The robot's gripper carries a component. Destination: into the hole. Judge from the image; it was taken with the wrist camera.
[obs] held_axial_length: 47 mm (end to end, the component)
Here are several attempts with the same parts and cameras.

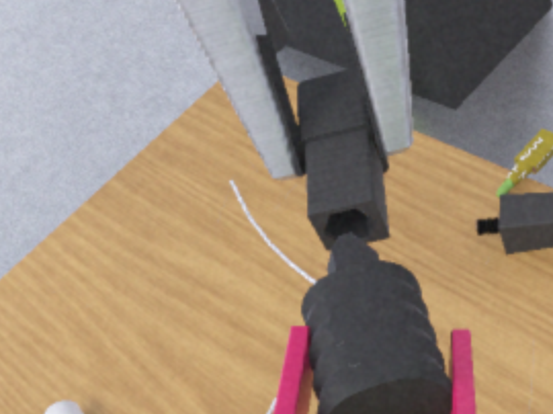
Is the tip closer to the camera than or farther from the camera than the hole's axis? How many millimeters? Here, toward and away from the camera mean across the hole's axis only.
2.3 mm closer

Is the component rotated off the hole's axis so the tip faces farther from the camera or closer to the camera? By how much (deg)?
13 deg farther

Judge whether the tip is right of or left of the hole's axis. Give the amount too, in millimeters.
0.7 mm left
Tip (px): (347, 241)

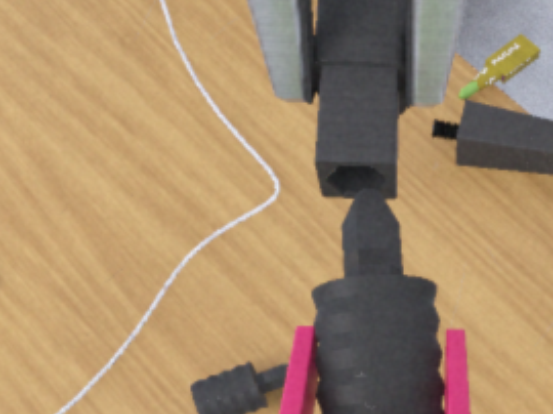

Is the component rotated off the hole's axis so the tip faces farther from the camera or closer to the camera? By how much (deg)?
4 deg closer

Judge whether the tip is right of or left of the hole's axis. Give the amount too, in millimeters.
2.2 mm right
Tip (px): (368, 193)

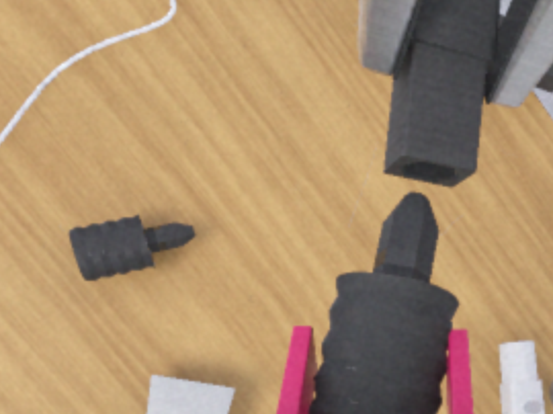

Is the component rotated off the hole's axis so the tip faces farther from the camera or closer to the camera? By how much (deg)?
10 deg farther

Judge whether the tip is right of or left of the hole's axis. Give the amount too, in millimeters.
1.8 mm left
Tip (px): (416, 197)

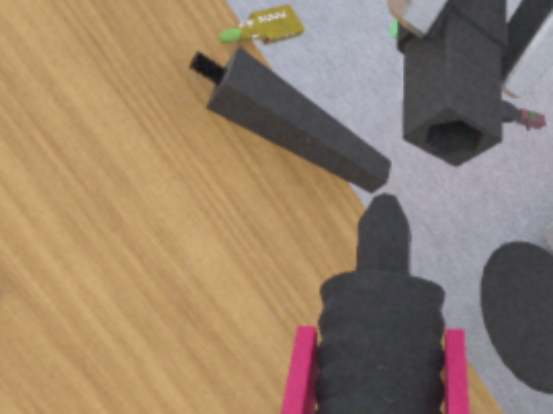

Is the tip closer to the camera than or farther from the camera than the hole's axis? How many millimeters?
6.6 mm farther

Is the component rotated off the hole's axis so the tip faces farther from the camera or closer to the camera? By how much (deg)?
0 deg

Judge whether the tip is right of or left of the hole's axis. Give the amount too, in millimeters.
12.5 mm left
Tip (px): (385, 199)

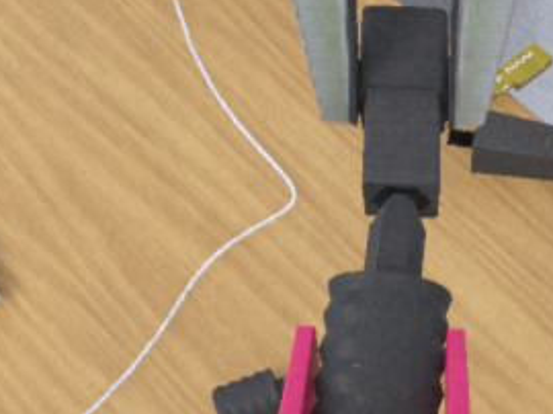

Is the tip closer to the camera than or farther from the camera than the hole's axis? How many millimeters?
1.9 mm closer

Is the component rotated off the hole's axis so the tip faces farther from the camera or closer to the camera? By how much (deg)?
0 deg

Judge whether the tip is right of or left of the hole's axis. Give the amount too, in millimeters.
0.1 mm left
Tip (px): (400, 199)

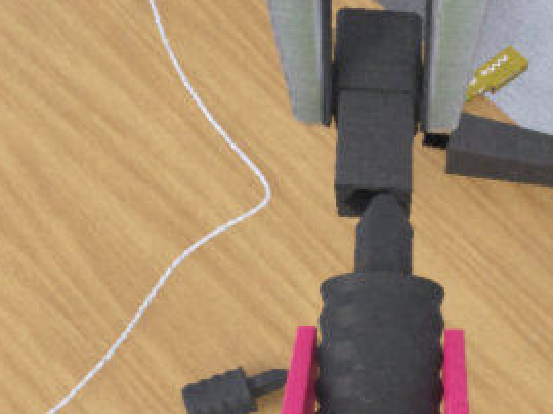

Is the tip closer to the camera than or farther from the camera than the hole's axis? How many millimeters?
3.4 mm closer

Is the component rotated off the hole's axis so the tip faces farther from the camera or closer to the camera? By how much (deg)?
0 deg

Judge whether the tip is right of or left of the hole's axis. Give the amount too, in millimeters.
2.3 mm right
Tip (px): (385, 199)

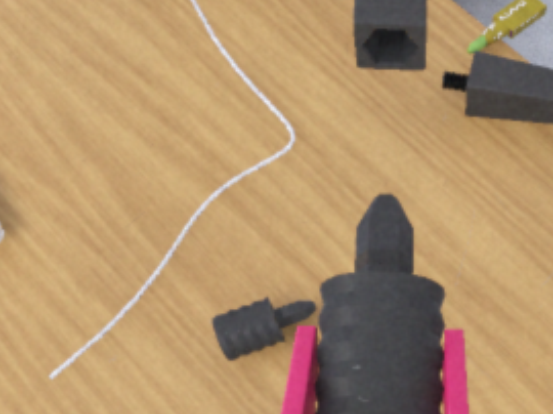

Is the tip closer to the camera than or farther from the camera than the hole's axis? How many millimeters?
0.0 mm

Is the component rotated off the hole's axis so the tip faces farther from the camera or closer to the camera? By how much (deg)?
0 deg

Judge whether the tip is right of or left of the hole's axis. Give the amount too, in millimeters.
0.0 mm
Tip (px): (386, 199)

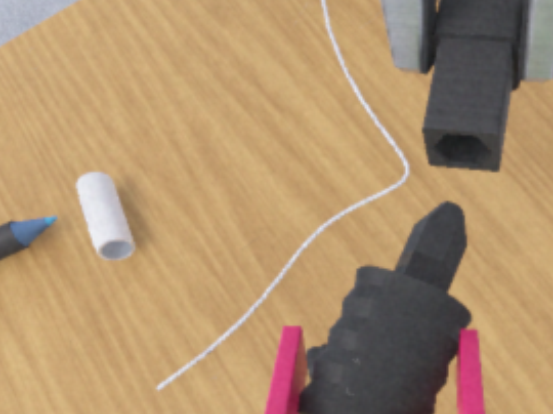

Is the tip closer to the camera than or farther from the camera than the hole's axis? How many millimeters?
0.0 mm

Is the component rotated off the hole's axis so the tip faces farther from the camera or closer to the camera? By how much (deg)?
2 deg closer

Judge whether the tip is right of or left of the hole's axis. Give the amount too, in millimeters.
0.0 mm
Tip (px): (452, 207)
